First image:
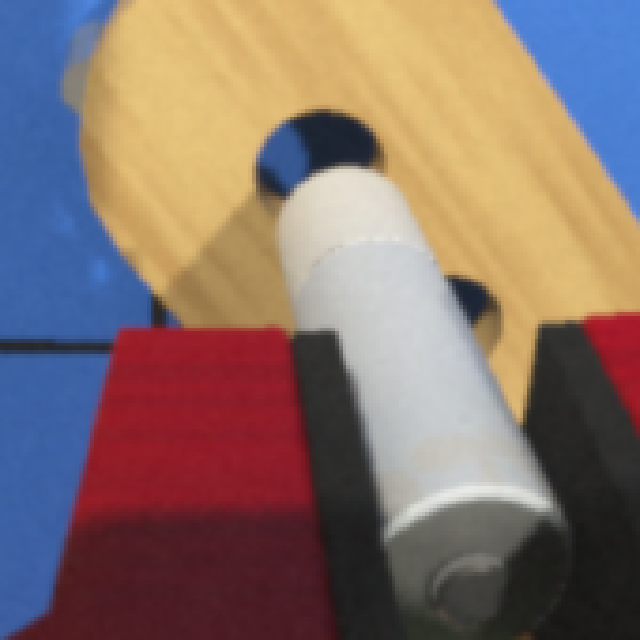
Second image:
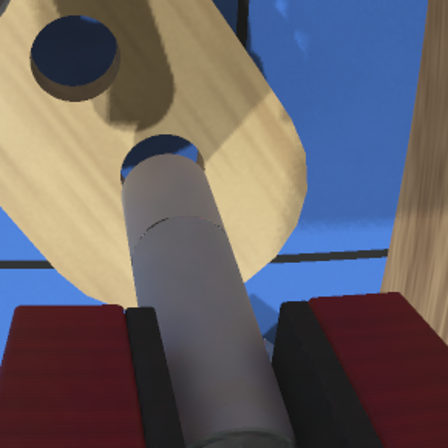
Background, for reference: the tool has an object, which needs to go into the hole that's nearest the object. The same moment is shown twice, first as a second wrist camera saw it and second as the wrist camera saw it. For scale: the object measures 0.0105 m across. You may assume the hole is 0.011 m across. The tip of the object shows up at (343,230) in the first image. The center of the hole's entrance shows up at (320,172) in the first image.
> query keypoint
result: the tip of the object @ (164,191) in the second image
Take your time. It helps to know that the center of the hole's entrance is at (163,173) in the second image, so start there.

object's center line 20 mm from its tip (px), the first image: (387,349)
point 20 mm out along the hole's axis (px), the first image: (354,284)
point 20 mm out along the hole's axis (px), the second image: (187,254)
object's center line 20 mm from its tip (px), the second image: (190,292)
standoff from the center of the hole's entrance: 8.1 mm
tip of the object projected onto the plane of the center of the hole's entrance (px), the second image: (156,163)
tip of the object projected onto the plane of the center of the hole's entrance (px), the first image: (330,188)
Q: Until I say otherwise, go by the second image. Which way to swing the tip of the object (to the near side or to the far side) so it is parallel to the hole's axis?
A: far side
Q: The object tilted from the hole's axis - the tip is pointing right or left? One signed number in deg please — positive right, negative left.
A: 1
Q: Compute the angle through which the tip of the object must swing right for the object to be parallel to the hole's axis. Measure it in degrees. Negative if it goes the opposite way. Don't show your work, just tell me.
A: -1
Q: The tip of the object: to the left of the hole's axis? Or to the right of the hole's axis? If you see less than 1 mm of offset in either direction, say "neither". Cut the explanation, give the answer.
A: neither
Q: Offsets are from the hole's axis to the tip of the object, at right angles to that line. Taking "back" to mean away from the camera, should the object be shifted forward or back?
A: back
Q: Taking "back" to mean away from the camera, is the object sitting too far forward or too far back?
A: too far forward
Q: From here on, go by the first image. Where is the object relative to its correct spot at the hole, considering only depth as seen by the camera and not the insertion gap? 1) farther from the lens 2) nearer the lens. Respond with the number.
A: 1
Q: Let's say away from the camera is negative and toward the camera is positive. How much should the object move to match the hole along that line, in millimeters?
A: +1.7 mm
